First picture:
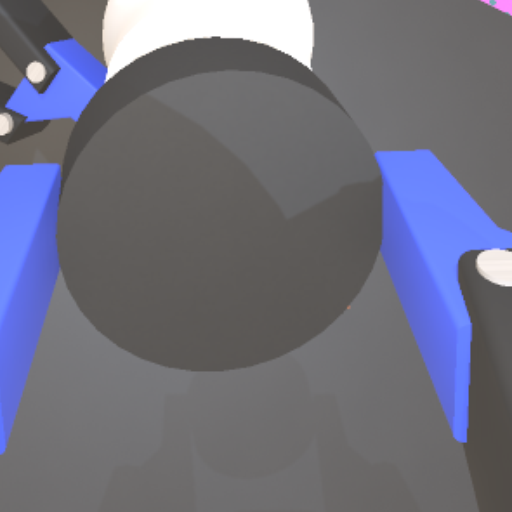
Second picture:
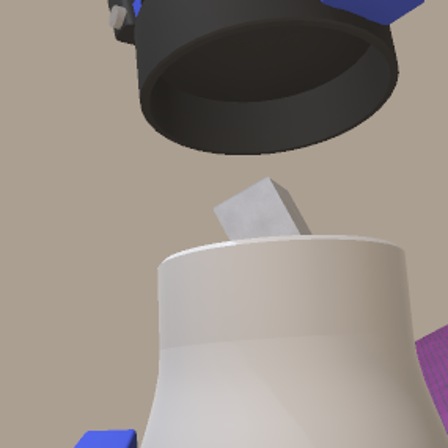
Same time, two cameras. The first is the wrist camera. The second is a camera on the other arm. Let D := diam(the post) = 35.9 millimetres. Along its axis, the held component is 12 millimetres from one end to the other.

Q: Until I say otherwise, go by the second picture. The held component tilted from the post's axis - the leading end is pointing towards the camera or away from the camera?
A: Towards
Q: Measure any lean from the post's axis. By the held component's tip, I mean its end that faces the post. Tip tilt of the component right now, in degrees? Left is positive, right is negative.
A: -4°
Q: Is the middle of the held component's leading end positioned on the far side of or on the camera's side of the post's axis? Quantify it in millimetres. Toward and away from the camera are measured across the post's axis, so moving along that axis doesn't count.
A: Camera's side, 0.2 mm
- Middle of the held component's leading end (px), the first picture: (210, 175)
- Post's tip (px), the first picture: (209, 99)
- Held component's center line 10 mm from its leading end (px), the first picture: (222, 217)
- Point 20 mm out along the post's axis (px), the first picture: (211, 157)
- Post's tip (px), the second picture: (281, 259)
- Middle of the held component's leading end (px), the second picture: (271, 99)
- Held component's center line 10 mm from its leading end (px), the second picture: (262, 44)
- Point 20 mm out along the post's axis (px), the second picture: (273, 131)
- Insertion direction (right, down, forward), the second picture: [0.06, 0.98, -0.20]
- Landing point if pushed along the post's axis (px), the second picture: (281, 259)
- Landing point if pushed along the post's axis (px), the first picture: (208, 99)
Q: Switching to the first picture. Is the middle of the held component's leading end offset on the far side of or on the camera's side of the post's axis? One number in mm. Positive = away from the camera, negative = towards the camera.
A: -0.1
